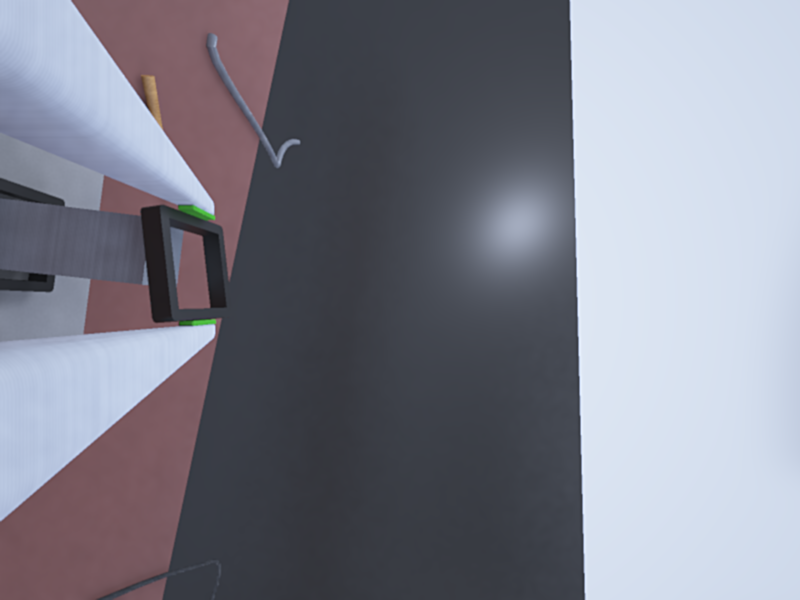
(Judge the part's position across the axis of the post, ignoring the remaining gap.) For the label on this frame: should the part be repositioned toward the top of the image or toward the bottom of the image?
Top

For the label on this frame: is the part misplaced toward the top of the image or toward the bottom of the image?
Bottom

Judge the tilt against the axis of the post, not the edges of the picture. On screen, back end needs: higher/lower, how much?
Lower, 14°

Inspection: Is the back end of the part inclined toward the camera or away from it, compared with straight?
The back end is inclined 8° toward the camera.

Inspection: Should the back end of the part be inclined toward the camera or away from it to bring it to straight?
The back end should be inclined 8° away from the camera.

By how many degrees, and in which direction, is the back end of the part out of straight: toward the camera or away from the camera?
8°, toward the camera
